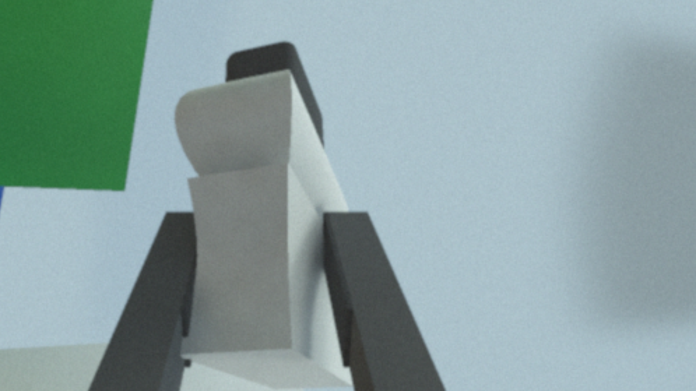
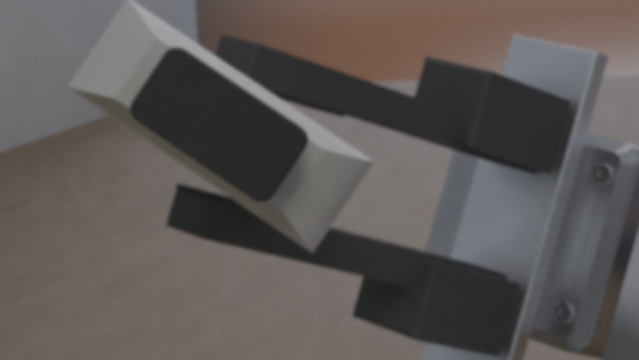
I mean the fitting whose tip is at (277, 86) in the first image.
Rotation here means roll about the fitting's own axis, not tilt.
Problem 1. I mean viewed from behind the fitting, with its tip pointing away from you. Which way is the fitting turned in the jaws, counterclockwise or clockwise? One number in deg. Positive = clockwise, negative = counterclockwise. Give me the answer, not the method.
-18
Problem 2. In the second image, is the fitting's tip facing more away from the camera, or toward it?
toward
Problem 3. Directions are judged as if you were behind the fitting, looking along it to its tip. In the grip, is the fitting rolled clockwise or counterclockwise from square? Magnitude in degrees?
18 degrees counterclockwise
